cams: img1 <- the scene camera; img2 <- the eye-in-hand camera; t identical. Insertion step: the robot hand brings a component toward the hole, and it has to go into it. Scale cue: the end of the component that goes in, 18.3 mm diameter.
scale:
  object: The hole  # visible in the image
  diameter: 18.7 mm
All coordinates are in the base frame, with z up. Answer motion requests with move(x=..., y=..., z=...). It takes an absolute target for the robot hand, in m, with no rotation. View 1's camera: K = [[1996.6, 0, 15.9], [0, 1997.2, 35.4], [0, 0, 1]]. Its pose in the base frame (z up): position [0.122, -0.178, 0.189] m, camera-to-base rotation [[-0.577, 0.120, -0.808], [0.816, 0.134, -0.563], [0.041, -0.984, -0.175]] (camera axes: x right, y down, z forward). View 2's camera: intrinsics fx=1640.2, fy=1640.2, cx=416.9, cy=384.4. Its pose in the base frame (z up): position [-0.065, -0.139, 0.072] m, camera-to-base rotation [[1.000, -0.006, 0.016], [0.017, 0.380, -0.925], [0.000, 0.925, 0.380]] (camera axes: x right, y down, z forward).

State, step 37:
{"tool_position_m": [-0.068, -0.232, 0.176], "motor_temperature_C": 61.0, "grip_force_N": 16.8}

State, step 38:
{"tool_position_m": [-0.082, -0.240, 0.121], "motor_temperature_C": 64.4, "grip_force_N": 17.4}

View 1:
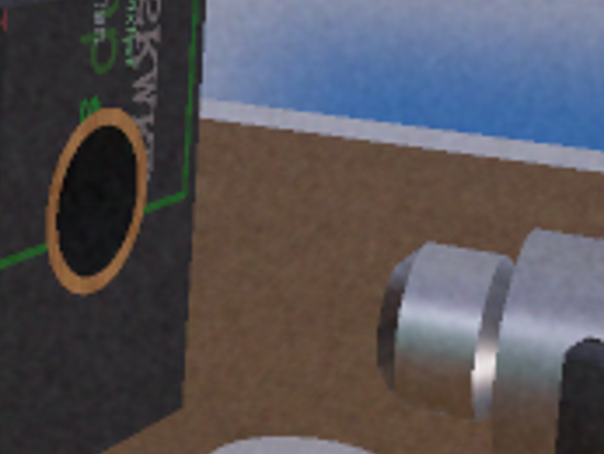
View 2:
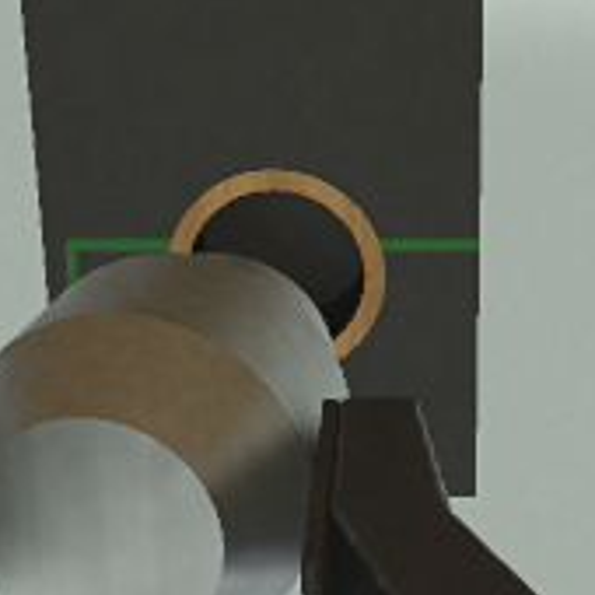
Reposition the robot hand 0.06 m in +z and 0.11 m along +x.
move(x=0.028, y=-0.240, z=0.181)
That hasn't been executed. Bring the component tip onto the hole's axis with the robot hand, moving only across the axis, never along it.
move(x=-0.082, y=-0.240, z=0.128)
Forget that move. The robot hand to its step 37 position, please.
move(x=-0.068, y=-0.232, z=0.176)
